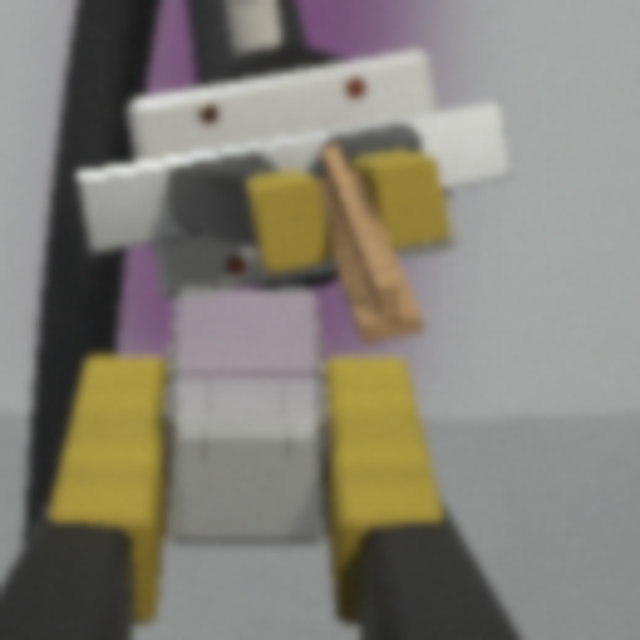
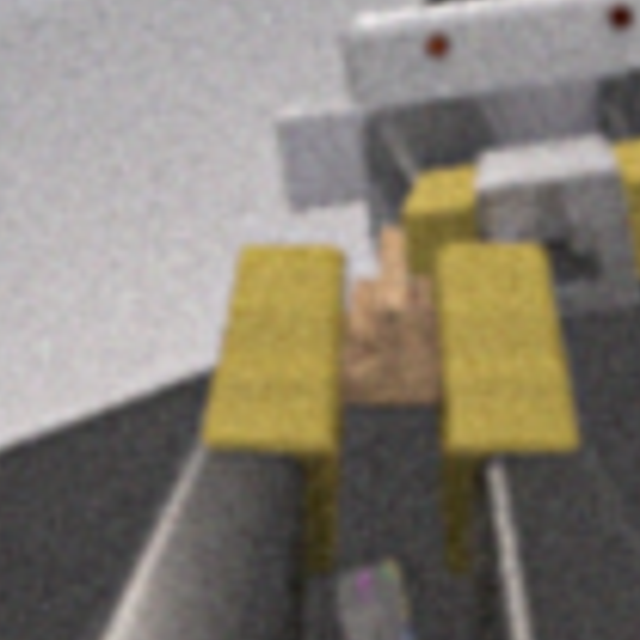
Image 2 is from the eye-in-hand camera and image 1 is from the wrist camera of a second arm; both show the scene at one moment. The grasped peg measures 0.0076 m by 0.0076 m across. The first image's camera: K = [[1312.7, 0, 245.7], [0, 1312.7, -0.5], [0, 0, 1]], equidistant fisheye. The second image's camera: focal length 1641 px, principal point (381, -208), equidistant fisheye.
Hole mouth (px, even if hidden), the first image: (246, 349)
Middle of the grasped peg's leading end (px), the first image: (389, 312)
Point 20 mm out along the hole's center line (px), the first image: (246, 279)
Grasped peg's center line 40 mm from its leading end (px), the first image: (339, 185)
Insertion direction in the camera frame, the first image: [0.00, 0.21, -0.98]
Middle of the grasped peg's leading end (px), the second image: (391, 265)
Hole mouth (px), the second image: (557, 249)
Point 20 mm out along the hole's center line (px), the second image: (561, 289)
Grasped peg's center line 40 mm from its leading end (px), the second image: (391, 339)
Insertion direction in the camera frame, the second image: [0.08, 0.09, 0.99]
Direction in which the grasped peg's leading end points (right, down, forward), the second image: [0.01, 0.14, 0.99]
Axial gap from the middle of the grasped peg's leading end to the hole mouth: 5.6 mm
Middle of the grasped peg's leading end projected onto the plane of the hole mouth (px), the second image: (396, 254)
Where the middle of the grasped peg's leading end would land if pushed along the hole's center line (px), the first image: (394, 333)
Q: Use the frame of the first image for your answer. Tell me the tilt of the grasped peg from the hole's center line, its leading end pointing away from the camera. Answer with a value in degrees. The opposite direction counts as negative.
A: 3
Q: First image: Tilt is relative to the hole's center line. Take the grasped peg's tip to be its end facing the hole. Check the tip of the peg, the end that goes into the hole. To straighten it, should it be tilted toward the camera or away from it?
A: Toward the camera
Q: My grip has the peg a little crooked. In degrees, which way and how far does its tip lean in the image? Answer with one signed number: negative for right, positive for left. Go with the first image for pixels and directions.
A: -5°
